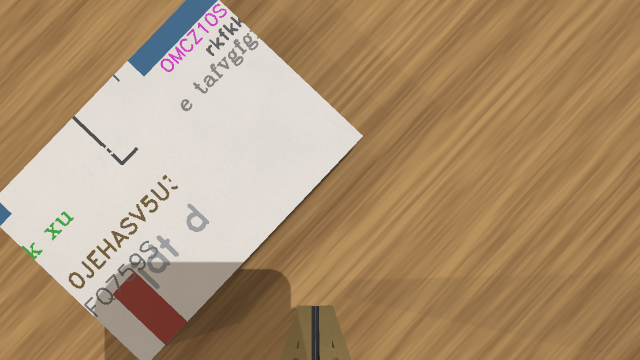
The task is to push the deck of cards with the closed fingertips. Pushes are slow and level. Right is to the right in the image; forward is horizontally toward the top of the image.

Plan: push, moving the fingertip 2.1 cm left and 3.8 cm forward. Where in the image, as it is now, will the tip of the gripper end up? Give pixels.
[246, 186]

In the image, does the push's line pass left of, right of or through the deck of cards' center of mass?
Right of it

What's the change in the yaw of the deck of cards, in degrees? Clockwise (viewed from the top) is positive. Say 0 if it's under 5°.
-13

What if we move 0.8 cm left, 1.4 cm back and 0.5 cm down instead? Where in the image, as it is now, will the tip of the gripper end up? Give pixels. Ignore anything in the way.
[289, 354]

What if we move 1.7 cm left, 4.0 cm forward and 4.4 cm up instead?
[240, 176]

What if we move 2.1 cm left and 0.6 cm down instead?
[248, 306]

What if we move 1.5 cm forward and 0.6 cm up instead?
[315, 264]

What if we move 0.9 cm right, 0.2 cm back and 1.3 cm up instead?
[346, 328]
